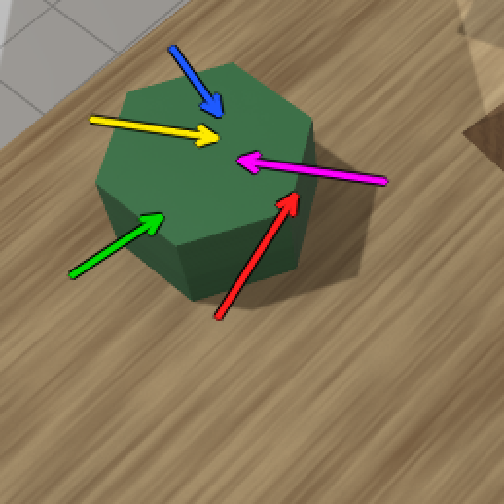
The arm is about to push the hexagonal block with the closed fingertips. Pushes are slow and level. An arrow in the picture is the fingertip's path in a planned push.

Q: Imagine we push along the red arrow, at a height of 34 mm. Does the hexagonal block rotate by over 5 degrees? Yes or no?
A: Yes
